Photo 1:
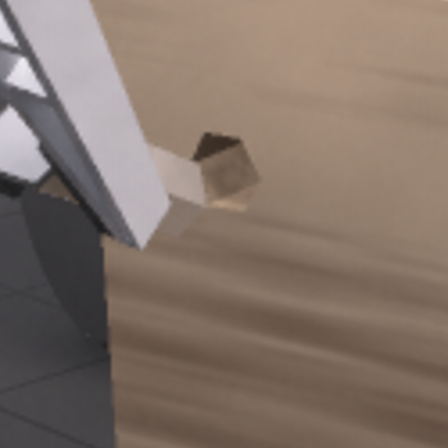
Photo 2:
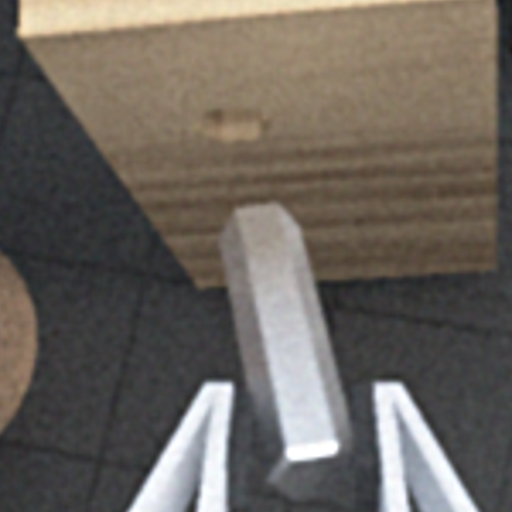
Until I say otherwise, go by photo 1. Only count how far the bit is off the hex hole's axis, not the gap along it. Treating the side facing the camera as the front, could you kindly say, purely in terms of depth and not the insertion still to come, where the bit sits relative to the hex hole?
In front of it

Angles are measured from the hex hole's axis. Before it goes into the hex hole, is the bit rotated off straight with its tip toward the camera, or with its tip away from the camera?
It's rotated with its tip away from the camera.

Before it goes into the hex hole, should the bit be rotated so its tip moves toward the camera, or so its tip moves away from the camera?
It should be rotated so its tip moves toward the camera.

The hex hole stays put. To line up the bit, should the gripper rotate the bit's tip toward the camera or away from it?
Rotate the tip 24° toward the camera.

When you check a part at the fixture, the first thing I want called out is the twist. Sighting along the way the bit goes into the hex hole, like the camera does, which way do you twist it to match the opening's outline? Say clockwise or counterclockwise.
counterclockwise

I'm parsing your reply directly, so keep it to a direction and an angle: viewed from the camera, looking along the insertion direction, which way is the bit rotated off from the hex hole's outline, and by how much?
clockwise 9°

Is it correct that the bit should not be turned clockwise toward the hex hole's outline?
Yes

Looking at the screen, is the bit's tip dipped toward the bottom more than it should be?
Yes

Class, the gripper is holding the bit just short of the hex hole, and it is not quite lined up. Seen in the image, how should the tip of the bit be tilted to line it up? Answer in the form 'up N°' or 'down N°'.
up 16°

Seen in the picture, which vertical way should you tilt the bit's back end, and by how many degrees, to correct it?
Down, 16°
